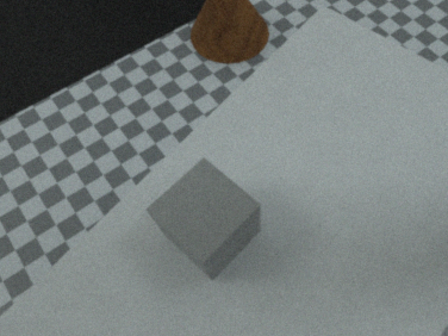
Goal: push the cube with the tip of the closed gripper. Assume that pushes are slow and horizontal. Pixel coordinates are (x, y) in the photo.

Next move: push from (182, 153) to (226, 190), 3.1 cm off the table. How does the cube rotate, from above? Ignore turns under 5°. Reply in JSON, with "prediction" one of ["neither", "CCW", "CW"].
{"prediction": "CW"}
